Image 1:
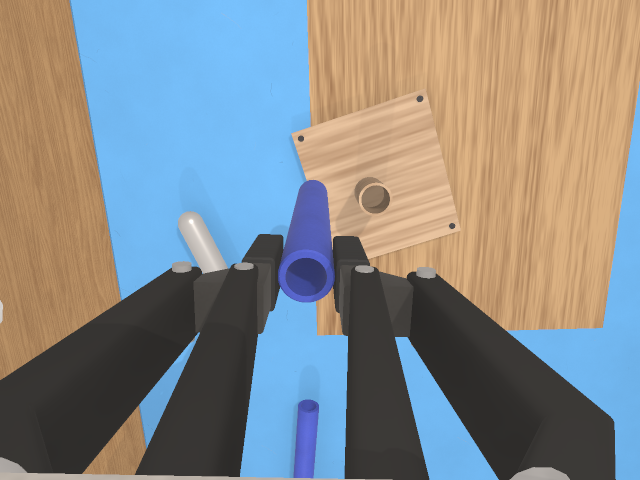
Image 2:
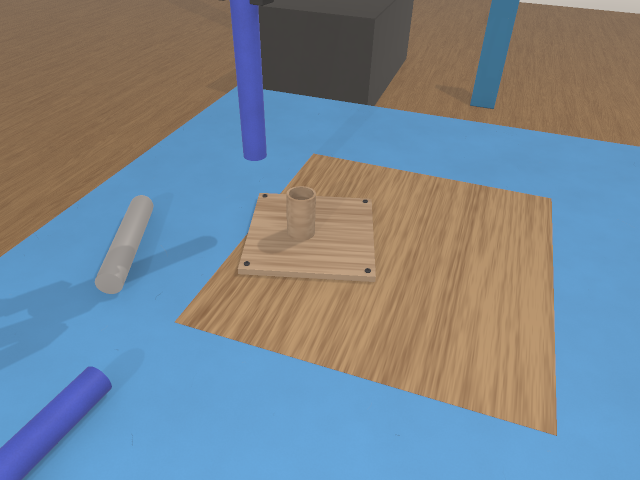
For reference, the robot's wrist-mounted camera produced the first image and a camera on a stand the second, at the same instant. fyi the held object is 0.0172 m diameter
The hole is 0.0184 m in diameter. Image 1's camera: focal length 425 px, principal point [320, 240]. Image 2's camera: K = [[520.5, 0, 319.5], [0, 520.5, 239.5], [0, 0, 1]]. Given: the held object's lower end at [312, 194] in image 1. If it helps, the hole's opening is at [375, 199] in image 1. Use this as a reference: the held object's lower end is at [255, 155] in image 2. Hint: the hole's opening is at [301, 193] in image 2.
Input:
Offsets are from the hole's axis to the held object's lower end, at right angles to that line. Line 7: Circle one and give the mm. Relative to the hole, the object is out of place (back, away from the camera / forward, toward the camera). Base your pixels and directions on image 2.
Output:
Back, away from the camera, 22.7 mm
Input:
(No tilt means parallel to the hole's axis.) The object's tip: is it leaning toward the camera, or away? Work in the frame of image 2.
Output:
away
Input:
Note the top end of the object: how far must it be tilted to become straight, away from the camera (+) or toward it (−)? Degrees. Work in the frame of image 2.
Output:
2°
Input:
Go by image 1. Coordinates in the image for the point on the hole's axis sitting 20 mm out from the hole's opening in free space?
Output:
[380, 204]
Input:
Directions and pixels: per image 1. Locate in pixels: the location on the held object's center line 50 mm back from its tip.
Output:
[311, 214]
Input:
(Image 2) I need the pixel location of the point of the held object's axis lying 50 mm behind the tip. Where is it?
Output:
[250, 90]
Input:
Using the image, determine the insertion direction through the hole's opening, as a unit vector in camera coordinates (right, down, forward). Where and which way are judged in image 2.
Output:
[-0.03, 0.81, 0.58]
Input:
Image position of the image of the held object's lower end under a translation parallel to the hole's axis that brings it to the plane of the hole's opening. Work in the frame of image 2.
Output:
[256, 178]
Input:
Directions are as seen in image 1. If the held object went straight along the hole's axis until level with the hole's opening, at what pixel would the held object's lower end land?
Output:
[313, 189]
